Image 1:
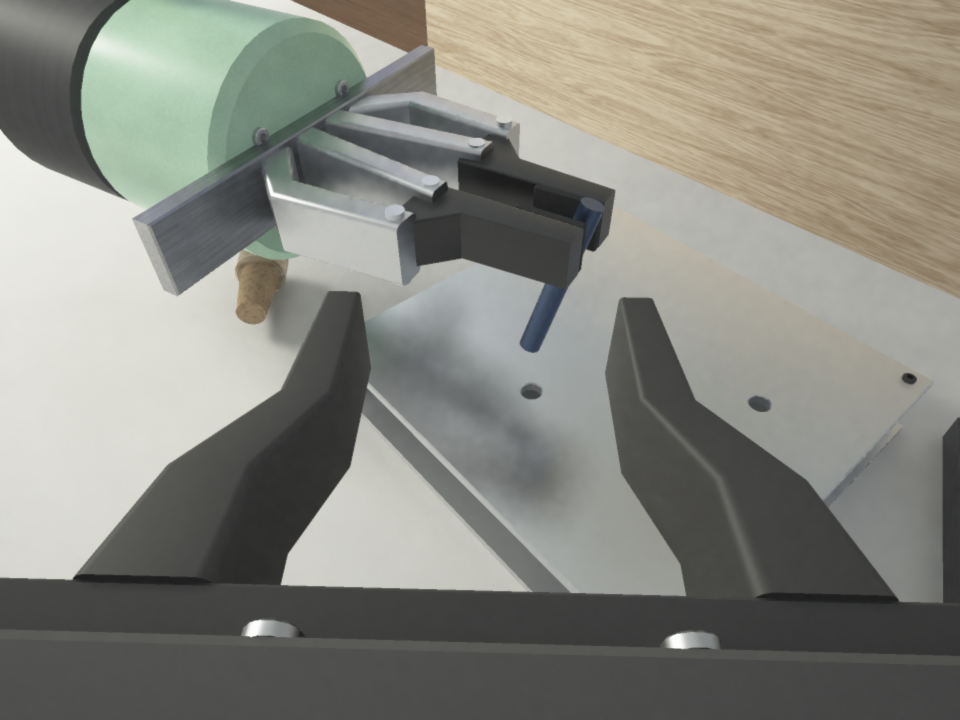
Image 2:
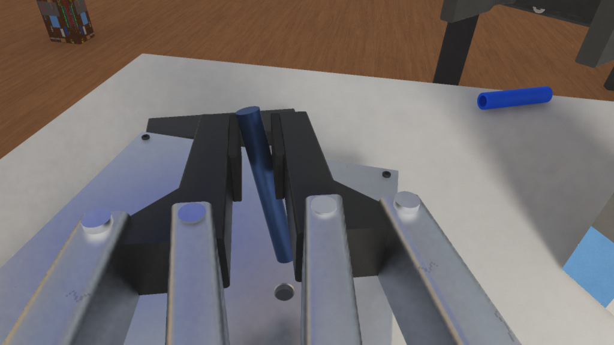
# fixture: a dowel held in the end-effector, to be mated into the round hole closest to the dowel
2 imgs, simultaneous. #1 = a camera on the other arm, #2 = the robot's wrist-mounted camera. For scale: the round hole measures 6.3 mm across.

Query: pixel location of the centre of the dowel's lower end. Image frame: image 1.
(529,345)
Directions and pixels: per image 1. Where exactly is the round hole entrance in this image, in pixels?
(531,390)
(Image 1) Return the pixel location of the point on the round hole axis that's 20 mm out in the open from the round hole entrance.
(534,343)
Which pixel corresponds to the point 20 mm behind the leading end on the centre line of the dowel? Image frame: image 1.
(554,289)
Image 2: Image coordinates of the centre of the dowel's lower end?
(286,256)
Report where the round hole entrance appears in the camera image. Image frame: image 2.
(284,291)
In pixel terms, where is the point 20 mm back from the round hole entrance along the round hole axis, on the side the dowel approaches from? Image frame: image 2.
(284,251)
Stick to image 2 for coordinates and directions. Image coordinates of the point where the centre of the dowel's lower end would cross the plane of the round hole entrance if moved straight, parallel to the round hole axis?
(286,294)
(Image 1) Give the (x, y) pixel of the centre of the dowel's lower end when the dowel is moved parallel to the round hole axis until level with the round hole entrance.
(526,390)
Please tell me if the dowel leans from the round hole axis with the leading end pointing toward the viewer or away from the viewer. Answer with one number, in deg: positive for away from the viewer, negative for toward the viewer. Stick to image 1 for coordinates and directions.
-5
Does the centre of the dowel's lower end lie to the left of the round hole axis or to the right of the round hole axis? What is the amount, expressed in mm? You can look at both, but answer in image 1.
1 mm left
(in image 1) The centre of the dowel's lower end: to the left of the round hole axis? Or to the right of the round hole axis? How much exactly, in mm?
1 mm left
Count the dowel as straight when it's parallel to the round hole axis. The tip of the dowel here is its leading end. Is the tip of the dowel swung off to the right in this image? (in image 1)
No.
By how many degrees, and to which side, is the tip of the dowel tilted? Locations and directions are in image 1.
16° to the left
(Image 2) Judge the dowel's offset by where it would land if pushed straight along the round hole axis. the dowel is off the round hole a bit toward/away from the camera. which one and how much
toward, 1 mm
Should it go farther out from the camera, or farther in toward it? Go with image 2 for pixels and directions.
Farther out from the camera, 1 mm.
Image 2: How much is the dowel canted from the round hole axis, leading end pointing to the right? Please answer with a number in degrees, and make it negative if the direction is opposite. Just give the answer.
+12
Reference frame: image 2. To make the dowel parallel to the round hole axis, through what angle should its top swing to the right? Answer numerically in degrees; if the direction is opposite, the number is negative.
+12
